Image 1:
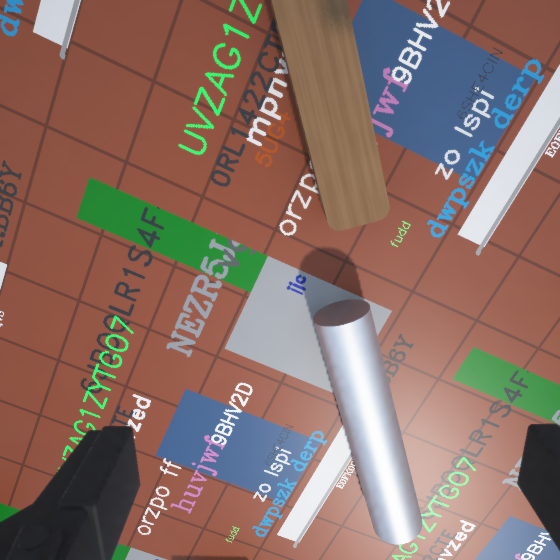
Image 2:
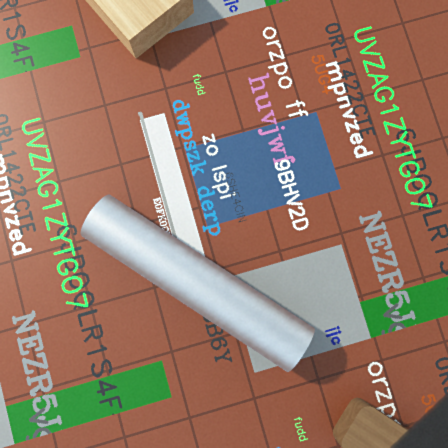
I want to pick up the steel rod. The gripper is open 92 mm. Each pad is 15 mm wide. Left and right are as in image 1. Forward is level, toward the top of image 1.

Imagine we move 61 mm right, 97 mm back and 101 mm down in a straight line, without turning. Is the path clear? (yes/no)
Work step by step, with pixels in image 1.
Path of the gripper's tip: (328, 455) to (423, 477)
Height above the table: 126 mm to 25 mm
Nothing is in the way.
Answer: yes
